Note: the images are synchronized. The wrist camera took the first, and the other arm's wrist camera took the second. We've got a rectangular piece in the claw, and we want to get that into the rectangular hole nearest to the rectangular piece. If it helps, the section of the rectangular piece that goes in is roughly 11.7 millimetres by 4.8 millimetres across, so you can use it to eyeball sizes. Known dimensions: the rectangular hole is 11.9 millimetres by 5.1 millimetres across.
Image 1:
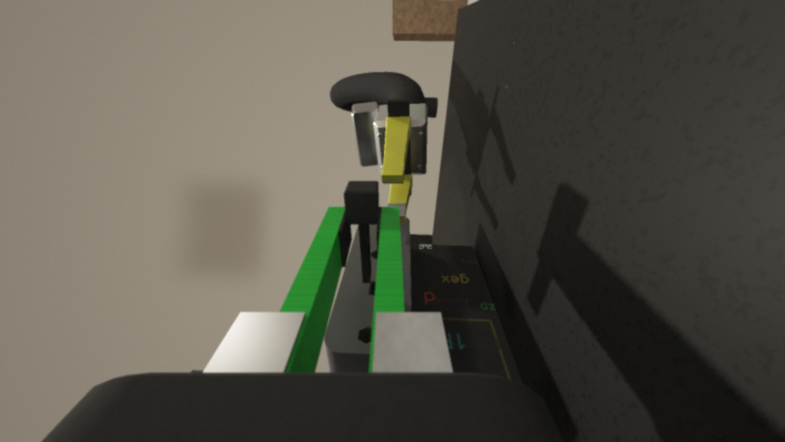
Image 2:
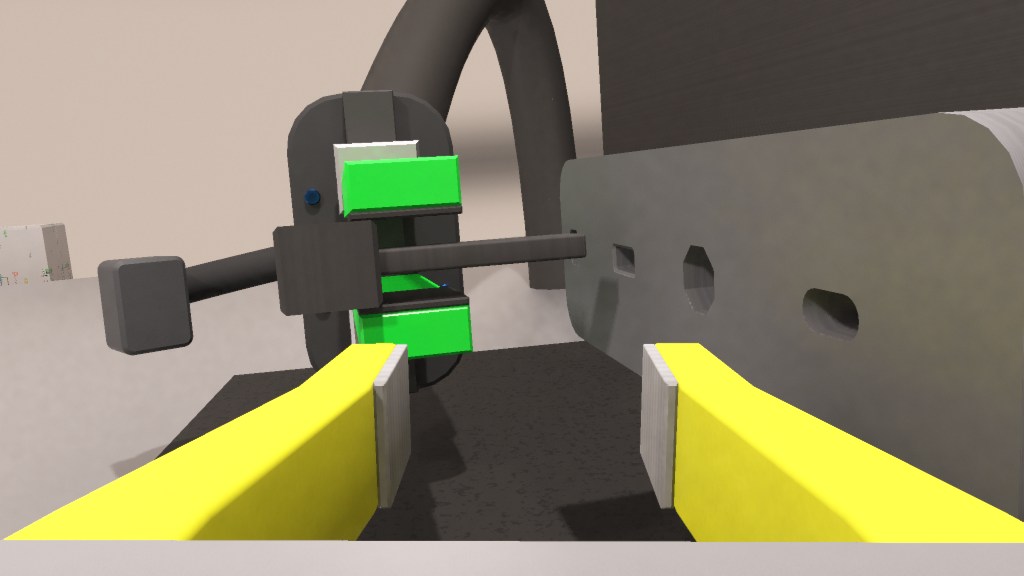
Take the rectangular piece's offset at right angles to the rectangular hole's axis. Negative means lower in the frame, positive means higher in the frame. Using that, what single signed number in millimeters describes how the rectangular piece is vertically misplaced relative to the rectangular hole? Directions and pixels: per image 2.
+4.1 mm
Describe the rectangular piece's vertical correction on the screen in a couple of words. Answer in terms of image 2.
Move it down
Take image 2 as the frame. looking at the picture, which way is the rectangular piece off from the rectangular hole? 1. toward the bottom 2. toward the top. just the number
2
